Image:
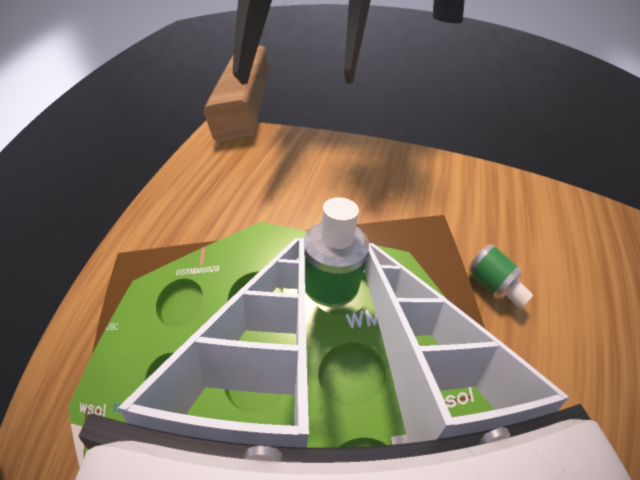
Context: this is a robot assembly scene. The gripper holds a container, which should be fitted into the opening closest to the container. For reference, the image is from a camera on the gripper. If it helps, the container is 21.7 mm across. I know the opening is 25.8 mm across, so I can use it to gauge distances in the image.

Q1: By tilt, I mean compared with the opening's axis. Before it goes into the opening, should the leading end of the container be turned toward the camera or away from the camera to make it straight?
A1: away
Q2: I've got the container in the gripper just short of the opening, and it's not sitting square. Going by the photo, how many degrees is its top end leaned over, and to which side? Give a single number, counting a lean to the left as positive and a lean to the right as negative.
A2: -8°
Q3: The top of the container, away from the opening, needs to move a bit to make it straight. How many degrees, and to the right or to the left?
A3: 8° to the left
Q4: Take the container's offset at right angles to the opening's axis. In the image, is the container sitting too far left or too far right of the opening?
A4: Left
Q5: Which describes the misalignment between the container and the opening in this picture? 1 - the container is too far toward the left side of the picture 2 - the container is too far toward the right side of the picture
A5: 1
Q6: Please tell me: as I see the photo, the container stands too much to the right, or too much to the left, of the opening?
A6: Too much to the left
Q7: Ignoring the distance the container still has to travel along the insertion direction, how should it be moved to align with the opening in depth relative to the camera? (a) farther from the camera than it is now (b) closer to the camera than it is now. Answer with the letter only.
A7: a
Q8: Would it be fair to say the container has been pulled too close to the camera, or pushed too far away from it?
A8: pulled
